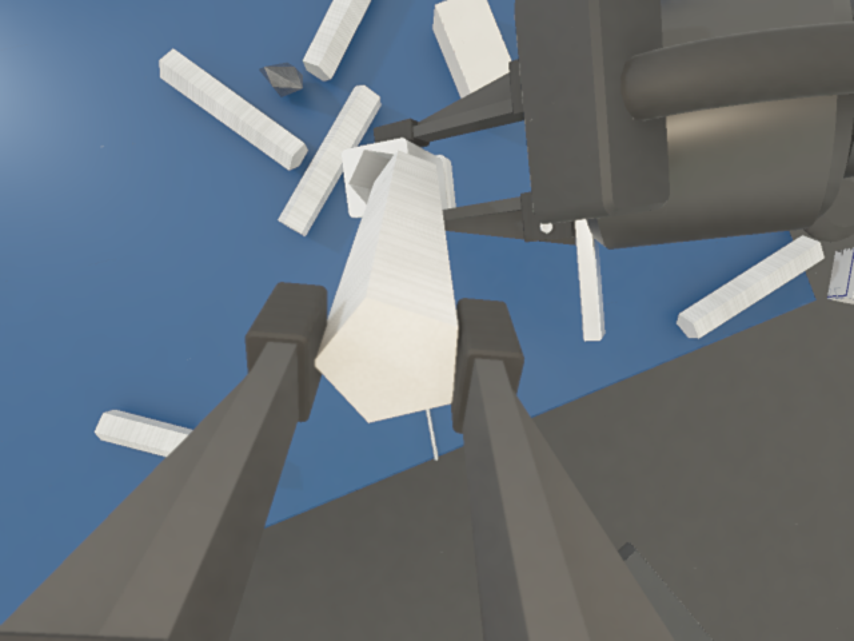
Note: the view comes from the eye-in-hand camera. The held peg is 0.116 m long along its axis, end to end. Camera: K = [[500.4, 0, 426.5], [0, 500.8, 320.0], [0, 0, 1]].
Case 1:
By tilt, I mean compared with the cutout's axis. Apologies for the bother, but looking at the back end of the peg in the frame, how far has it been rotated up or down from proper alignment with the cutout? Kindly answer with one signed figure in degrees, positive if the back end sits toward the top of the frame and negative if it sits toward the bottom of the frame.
-13.4°
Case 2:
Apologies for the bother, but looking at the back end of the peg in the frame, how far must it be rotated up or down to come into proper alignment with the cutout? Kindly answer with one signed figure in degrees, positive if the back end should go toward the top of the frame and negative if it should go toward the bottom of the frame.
+13.4°
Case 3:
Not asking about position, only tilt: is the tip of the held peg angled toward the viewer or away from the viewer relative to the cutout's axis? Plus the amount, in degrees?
Away, 23.1°
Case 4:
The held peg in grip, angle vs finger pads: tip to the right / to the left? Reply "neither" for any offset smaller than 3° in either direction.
neither
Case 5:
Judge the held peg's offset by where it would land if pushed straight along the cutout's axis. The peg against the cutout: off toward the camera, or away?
toward the camera
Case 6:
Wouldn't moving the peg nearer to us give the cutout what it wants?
No
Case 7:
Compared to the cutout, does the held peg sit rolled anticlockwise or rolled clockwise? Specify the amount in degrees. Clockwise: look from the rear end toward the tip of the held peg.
Clockwise, 12.1°
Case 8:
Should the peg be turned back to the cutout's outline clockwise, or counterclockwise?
counterclockwise
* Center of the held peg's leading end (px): (407, 183)
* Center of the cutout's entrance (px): (377, 178)
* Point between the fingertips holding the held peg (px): (390, 330)
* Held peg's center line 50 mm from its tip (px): (403, 228)
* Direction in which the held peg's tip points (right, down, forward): [-0.01, -0.48, 0.88]
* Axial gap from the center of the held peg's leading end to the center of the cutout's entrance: 7.7 mm
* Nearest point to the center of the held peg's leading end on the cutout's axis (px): (368, 176)
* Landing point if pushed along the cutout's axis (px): (414, 185)
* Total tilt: 26.5°
